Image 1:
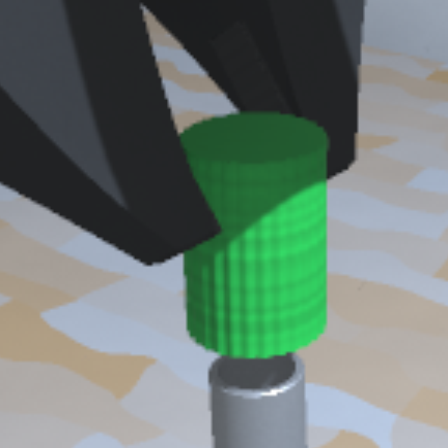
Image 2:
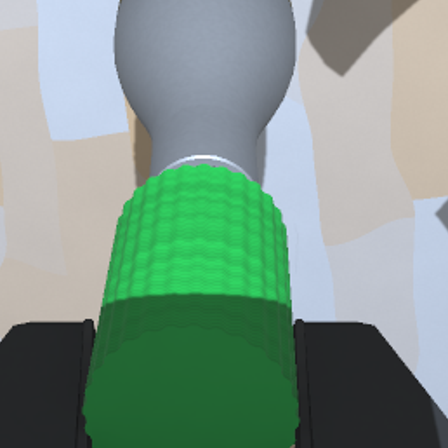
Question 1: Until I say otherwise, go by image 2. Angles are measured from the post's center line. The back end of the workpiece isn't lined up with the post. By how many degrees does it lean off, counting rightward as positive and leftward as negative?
-1.6°
